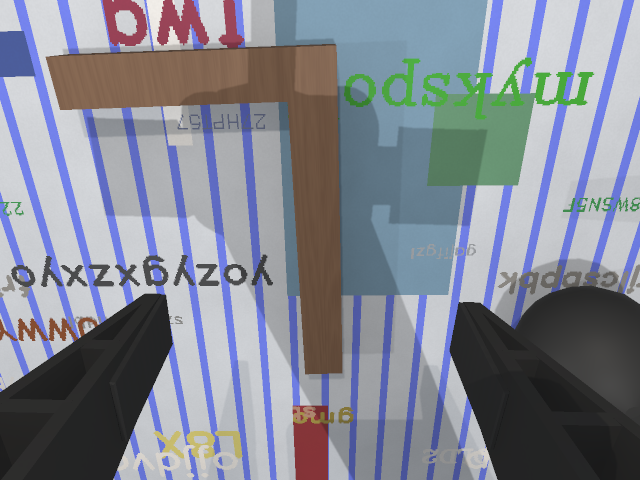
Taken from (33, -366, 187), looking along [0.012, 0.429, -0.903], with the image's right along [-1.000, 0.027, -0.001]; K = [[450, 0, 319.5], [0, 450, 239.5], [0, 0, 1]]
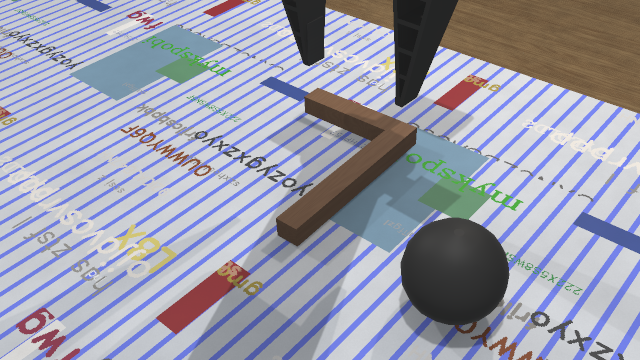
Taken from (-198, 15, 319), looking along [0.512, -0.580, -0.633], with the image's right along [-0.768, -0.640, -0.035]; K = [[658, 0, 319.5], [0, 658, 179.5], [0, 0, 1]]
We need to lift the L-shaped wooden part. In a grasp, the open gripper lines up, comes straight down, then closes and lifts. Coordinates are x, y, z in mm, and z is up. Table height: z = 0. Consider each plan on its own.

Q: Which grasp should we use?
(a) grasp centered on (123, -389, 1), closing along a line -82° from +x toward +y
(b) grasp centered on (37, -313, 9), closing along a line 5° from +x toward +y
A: (b)

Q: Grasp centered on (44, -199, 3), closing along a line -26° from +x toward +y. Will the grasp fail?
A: Yes.

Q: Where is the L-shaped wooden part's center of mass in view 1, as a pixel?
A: (271, 179)
